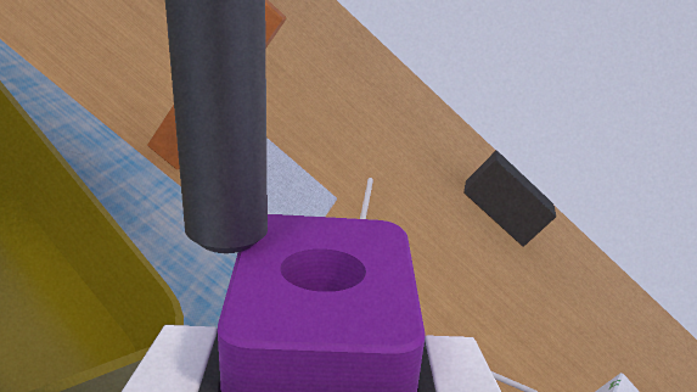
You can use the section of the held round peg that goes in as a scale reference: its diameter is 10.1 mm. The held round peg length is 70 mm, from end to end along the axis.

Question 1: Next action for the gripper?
Shift the held round peg 12 mm to the right and 7 mm nearer to the camera. Then guide it straight in.

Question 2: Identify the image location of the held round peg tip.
(227, 240)

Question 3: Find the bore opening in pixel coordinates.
(323, 269)

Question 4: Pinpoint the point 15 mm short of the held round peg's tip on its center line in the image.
(221, 123)

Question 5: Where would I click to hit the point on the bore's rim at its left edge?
(280, 269)

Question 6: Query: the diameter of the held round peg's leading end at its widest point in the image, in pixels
55

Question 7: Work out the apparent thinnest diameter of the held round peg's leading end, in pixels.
25

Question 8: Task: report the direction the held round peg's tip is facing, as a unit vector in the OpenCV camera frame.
[-0.09, 0.84, 0.54]

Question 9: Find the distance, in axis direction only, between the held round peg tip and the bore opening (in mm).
0

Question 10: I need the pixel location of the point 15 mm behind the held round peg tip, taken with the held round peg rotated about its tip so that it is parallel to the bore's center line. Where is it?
(221, 123)

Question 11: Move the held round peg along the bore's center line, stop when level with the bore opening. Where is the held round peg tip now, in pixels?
(227, 241)
